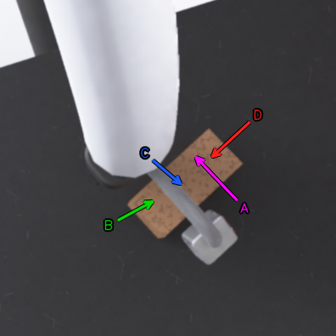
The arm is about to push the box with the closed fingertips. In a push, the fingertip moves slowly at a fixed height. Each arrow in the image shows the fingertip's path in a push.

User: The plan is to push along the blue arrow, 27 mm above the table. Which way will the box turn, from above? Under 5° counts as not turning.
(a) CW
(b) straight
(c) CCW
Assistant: b
